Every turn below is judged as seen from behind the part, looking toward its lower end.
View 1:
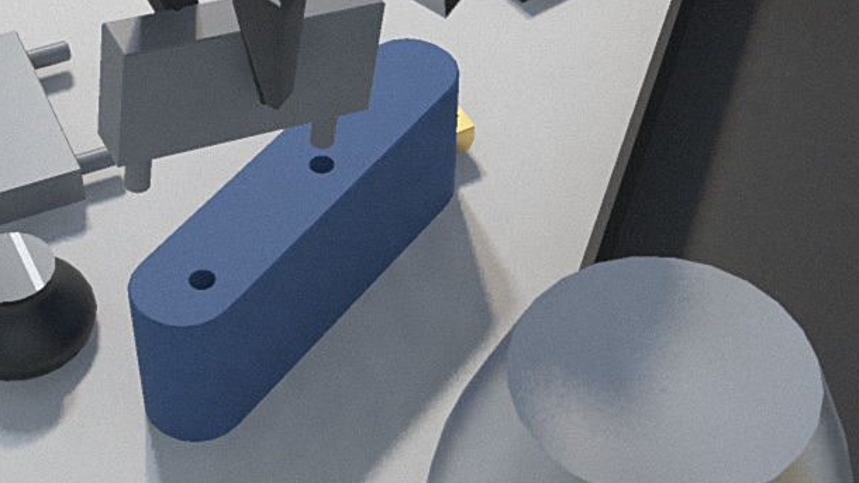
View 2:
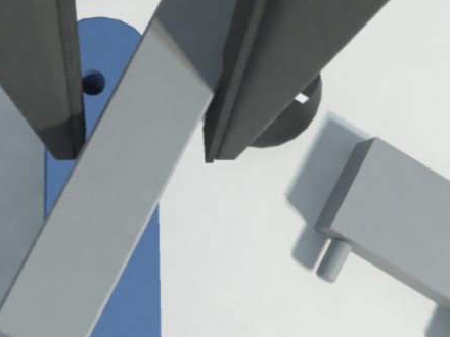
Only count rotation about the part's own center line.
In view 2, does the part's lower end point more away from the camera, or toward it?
Away
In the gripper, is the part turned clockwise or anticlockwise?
Clockwise
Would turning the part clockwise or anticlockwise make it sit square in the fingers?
Anticlockwise
